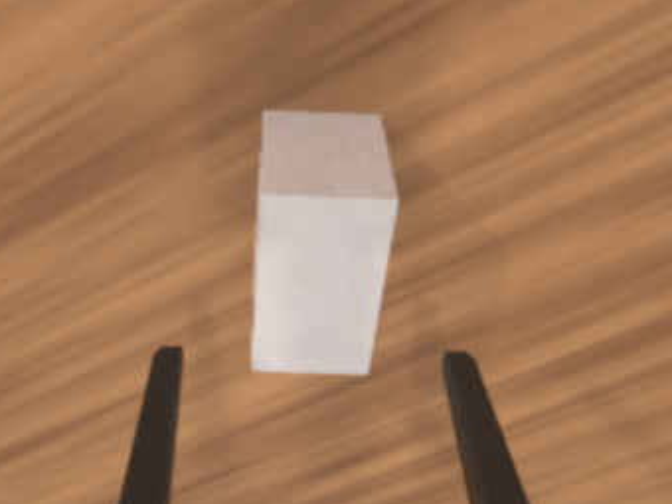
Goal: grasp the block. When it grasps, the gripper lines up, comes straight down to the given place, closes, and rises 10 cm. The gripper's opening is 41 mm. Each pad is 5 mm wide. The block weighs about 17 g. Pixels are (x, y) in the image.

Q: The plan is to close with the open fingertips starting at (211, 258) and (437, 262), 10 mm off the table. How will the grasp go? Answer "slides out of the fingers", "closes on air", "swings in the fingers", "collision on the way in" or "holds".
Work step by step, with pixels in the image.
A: Way in: clear.
The fingers overlap it by 13 mm from their tips.
Width at the pads: 20 mm
Once gripped, the pads press on it head-on.
Weight: about 17 g
Center of mass: (315, 243), 5 mm horizontally from the middle of where it's gripped
The pads can hold that.
Answer: holds
